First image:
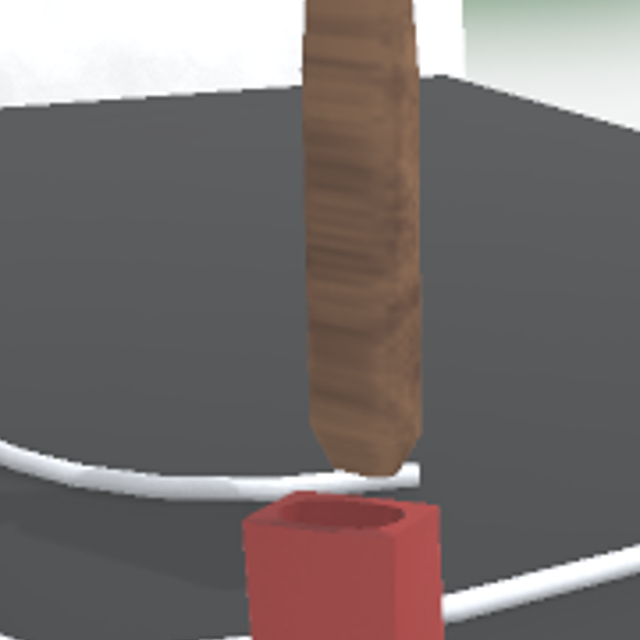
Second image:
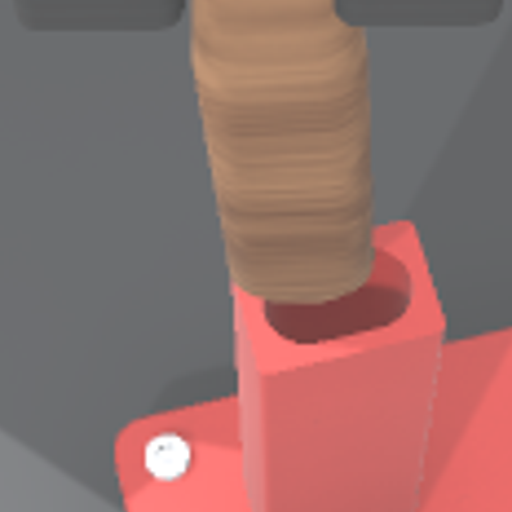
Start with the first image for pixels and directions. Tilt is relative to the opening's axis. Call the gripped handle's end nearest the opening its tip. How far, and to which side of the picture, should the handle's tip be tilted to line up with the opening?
2° to the right
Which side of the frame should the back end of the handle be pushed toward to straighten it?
Left
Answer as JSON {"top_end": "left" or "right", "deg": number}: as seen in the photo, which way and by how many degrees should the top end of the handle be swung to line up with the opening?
{"top_end": "left", "deg": 2}
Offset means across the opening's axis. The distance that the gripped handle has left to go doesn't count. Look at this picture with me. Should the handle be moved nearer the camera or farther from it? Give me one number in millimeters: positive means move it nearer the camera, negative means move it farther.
-1.5 mm
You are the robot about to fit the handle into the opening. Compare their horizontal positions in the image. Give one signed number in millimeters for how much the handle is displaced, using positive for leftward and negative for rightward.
-2.6 mm
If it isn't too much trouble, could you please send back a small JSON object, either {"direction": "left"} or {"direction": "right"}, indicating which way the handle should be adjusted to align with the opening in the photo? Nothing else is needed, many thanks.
{"direction": "left"}
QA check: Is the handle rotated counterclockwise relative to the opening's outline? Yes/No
No
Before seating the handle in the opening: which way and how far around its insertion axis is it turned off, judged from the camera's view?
clockwise 13°
